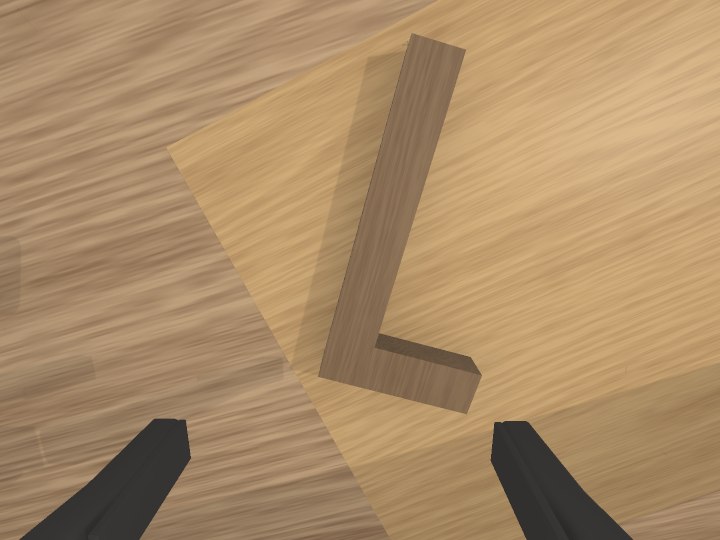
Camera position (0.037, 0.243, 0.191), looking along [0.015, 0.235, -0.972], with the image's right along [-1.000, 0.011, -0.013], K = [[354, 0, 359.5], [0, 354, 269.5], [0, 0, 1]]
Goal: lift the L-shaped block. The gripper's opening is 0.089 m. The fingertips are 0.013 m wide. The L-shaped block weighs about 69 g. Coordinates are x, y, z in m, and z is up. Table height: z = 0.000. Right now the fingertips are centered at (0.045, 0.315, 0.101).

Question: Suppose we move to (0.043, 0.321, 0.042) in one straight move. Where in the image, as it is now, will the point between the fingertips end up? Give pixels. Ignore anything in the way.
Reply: (352, 360)

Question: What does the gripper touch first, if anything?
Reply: Nothing
